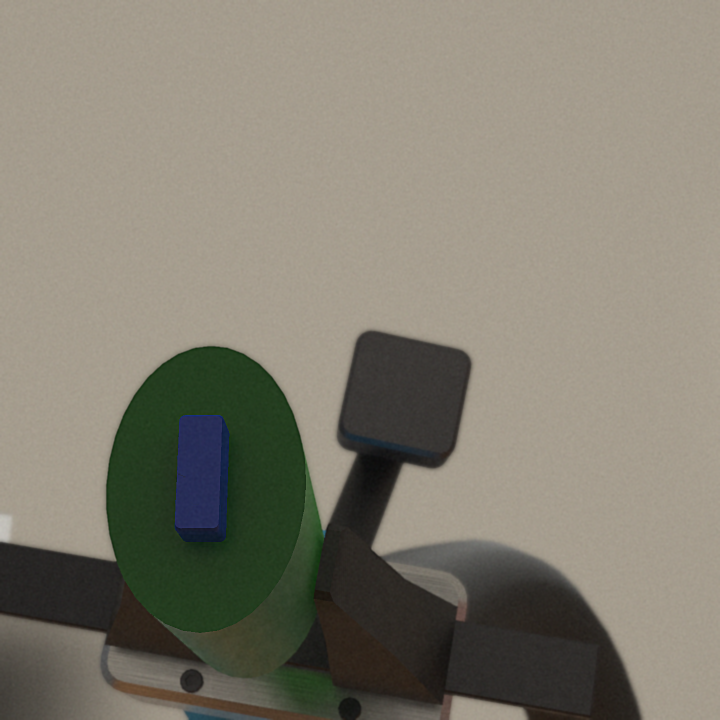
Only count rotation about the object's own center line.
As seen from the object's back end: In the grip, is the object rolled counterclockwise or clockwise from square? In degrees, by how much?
Clockwise, 9.9°
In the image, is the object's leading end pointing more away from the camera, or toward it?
Toward
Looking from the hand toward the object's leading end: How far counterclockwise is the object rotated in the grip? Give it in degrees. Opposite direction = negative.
-9.9
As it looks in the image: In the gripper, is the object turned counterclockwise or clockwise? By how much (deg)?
Counterclockwise, 9.9°
